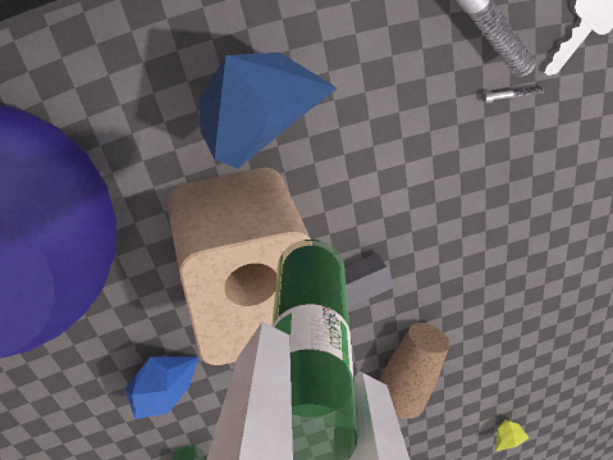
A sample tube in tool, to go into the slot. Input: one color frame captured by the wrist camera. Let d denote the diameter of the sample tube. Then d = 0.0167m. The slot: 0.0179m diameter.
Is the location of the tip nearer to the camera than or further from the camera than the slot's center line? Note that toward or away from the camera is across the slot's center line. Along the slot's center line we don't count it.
Nearer
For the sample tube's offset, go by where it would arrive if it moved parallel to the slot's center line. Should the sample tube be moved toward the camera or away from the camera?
away from the camera
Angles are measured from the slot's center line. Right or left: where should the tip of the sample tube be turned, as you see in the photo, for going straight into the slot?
left
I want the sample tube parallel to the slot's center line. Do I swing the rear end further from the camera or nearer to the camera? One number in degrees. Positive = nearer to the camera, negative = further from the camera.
-13.9
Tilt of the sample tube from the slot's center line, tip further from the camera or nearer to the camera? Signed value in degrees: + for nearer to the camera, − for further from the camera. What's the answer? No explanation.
-13.9
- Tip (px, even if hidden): (310, 267)
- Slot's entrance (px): (251, 285)
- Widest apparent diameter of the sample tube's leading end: 60 px
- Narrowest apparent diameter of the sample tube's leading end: 52 px
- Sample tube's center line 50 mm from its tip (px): (309, 396)
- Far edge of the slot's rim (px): (259, 303)
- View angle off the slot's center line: 41.0°
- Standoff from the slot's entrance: 37.1 mm
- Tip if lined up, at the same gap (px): (277, 367)
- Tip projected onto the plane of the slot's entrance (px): (277, 191)
